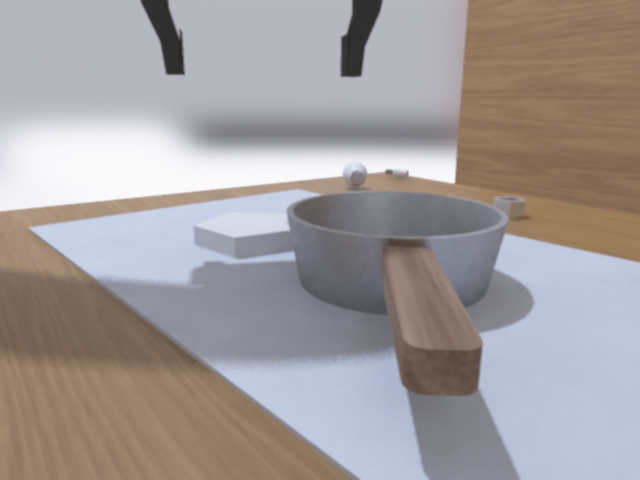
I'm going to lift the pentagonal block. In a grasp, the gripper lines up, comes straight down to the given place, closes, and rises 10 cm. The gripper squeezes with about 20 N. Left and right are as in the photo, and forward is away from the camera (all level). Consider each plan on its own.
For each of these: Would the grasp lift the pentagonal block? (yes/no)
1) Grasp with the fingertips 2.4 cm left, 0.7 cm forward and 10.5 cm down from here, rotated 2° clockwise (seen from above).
yes
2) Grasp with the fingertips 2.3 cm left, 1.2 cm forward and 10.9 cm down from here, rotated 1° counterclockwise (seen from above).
yes
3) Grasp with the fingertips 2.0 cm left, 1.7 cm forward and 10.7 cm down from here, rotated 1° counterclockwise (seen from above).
yes
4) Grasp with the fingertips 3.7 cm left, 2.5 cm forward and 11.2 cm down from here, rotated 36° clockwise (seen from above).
no
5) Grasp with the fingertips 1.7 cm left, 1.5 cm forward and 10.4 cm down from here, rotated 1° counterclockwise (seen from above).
yes
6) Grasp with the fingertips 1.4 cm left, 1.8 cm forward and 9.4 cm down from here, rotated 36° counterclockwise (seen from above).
no
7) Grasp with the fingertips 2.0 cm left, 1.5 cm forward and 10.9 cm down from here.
yes
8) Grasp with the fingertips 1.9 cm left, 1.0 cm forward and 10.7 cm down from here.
yes
